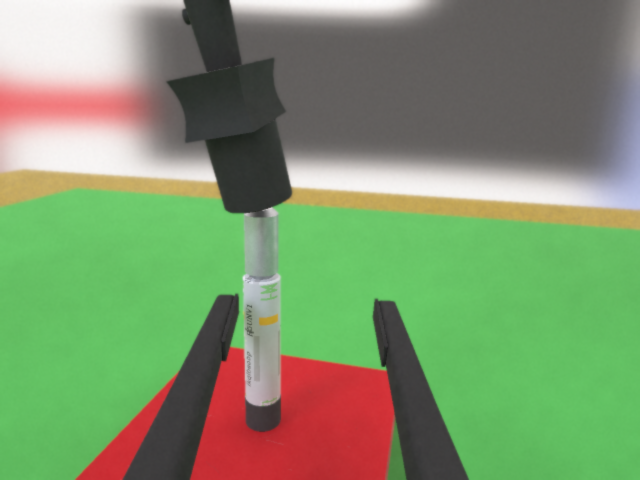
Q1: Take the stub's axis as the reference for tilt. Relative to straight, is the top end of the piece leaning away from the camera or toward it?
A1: It leans 4 degrees toward the camera.
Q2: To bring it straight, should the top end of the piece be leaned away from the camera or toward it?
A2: Lean it 4 degrees away from the camera.
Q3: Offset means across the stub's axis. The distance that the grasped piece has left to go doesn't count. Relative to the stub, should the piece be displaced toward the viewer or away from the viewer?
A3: Away from the viewer
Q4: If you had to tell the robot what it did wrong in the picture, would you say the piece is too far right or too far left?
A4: I'd say it's too far left.
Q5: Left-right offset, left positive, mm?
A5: 1 mm
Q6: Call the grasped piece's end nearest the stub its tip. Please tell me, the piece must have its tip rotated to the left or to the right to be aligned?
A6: To the left.
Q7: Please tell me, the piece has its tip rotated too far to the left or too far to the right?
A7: Too far to the right.
